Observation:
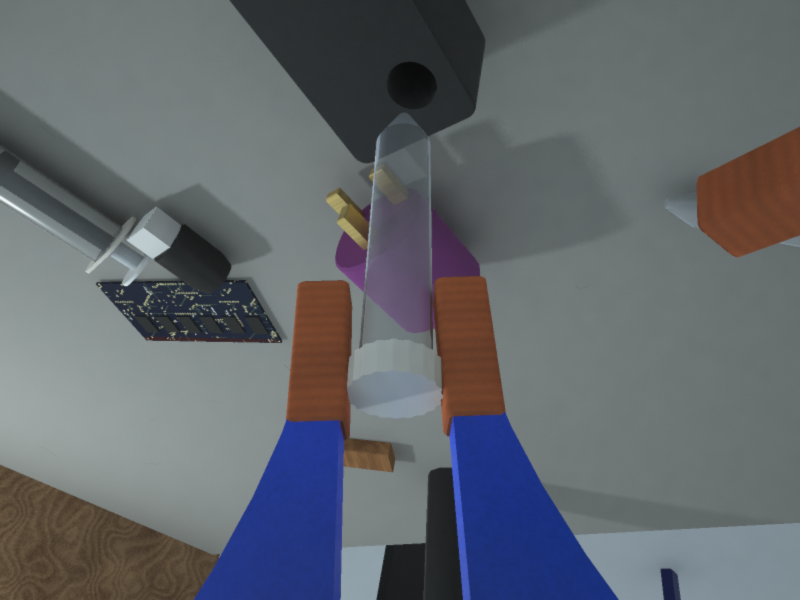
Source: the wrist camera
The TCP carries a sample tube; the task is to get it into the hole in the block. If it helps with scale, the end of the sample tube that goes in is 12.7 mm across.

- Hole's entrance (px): (411, 86)
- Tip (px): (404, 118)
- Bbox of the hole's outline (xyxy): [386, 61, 436, 109]
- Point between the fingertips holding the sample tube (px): (392, 292)
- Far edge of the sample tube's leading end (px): (402, 123)
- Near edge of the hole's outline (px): (418, 63)
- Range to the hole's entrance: 15.7 cm
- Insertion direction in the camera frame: [0.17, -0.76, 0.62]
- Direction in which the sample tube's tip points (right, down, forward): [0.03, -0.78, 0.62]
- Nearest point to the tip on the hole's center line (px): (403, 112)
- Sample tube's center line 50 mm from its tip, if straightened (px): (362, 264)
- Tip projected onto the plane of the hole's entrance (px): (411, 91)
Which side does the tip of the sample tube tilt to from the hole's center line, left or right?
Left
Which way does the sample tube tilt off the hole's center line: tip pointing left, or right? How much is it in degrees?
Left, 8°
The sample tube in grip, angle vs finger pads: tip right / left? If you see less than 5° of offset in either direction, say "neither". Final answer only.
neither
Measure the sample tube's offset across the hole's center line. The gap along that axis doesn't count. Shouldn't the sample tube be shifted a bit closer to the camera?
Yes
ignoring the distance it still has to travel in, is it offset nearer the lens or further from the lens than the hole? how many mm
further from the lens, 1.4 mm
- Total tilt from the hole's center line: 8°
